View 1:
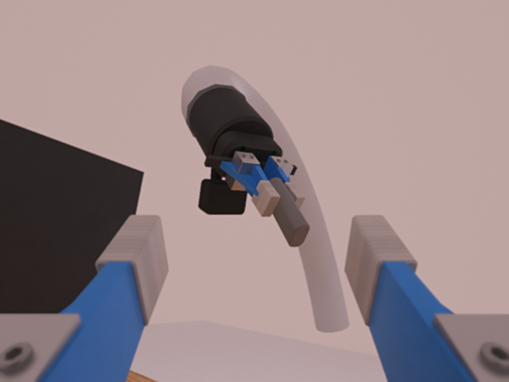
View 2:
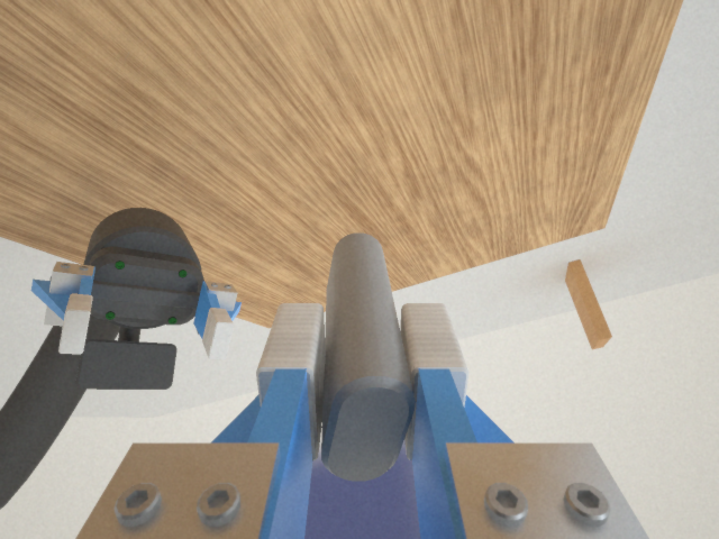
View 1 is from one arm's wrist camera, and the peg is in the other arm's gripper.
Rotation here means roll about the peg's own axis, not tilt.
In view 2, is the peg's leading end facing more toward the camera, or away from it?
Away

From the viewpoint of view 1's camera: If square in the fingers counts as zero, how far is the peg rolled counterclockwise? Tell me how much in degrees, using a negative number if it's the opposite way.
11
